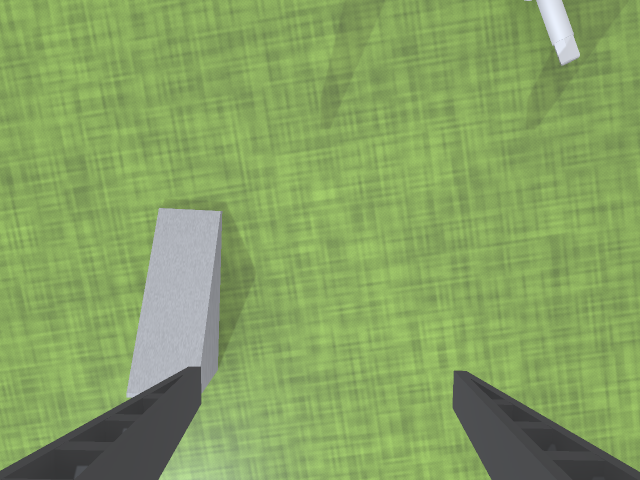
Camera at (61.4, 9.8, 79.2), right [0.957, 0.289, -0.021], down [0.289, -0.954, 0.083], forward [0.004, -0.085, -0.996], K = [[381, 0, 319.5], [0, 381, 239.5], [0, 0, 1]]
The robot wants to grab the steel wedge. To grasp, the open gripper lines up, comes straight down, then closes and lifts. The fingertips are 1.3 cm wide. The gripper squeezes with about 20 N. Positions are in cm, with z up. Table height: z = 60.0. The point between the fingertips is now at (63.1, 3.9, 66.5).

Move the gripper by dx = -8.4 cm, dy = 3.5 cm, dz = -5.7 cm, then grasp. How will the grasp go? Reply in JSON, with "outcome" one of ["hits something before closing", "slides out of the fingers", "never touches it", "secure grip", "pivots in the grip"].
{"outcome": "never touches it"}

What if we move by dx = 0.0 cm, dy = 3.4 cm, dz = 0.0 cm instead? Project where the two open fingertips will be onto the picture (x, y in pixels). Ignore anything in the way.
(227, 291) and (485, 294)

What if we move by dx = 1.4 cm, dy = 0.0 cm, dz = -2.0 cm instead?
(251, 372) and (470, 375)

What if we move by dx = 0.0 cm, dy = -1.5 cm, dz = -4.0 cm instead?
(221, 374) and (413, 377)

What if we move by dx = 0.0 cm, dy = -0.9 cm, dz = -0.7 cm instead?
(201, 398) and (438, 402)

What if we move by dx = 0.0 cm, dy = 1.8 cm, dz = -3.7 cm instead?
(239, 309) and (437, 311)
